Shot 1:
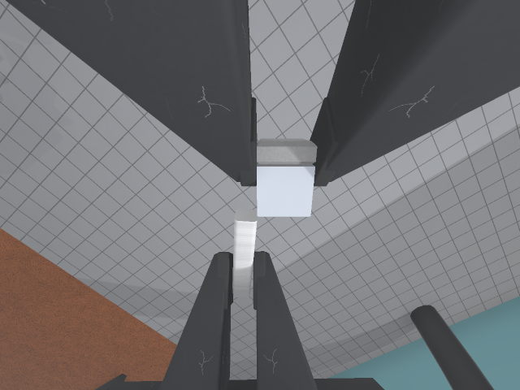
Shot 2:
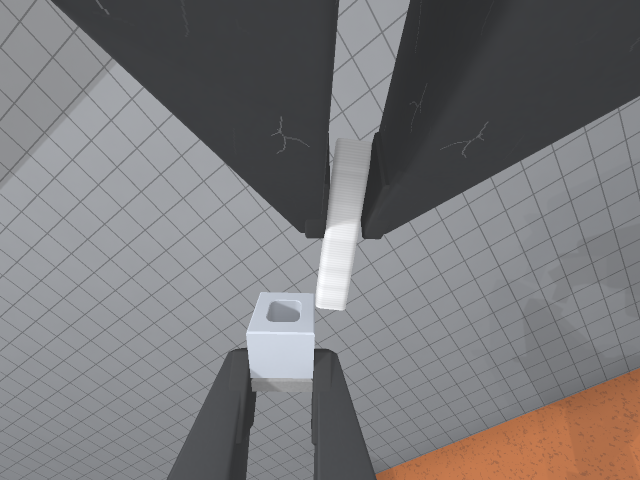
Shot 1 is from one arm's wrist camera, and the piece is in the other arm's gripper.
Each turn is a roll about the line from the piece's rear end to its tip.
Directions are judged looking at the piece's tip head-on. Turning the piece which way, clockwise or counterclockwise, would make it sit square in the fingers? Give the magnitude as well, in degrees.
0°
